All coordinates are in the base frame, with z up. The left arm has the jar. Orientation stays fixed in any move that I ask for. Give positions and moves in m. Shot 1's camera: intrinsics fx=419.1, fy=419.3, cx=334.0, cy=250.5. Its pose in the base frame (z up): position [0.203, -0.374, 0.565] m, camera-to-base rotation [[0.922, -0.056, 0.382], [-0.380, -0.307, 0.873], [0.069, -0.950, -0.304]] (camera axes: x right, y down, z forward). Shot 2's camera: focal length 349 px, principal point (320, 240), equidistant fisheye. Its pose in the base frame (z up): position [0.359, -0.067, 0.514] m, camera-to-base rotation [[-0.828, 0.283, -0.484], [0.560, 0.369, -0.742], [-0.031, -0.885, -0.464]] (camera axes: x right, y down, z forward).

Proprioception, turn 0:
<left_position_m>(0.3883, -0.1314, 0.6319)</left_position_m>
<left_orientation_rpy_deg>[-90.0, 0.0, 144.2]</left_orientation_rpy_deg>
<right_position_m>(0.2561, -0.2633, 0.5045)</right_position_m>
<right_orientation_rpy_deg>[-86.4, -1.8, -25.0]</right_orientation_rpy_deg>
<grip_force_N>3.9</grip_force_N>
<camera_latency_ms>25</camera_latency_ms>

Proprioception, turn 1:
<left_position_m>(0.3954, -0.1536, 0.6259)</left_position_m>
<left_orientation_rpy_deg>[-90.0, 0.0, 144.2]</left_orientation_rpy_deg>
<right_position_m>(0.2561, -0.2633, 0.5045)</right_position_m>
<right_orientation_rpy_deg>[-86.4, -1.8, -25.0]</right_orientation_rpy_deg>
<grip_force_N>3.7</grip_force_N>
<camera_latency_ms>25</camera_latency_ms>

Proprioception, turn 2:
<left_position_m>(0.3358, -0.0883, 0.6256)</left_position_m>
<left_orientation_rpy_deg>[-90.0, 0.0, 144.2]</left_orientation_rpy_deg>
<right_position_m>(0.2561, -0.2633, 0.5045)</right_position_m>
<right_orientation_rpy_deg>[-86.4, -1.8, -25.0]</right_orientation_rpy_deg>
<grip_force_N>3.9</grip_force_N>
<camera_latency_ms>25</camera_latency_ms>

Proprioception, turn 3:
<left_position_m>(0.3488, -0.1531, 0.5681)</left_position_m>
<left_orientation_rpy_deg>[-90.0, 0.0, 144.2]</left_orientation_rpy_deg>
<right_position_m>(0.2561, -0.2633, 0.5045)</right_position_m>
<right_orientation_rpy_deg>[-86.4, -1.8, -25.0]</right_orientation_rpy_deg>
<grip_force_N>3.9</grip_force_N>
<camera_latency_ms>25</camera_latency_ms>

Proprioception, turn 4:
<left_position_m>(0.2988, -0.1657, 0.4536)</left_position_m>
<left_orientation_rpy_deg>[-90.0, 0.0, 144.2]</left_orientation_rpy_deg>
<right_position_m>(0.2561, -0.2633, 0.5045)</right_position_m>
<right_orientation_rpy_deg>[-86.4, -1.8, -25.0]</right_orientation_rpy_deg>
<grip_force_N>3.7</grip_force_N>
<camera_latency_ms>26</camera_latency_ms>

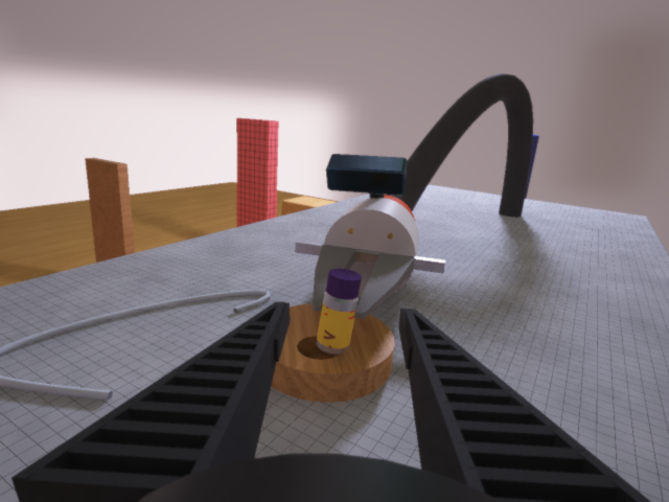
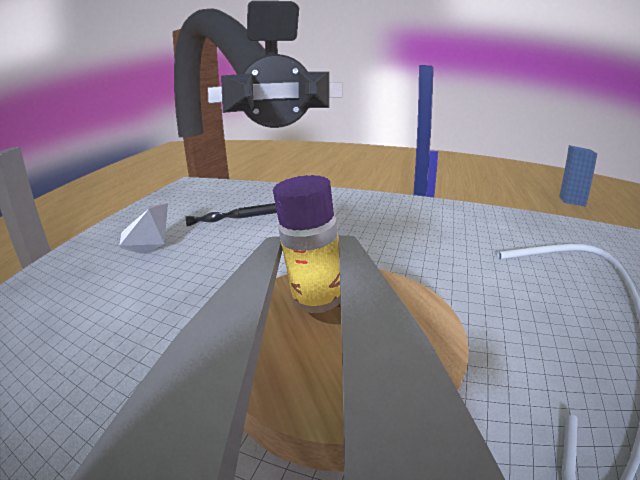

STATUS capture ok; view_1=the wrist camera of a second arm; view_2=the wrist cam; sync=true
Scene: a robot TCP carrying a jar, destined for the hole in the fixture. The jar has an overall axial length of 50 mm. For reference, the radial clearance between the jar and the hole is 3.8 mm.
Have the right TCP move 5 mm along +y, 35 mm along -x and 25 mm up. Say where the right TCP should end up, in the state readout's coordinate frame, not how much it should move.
(0.2211, -0.2583, 0.5295)
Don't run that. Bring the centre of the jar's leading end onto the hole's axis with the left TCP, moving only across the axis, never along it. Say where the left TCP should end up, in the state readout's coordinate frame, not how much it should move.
(0.2922, -0.1609, 0.4536)
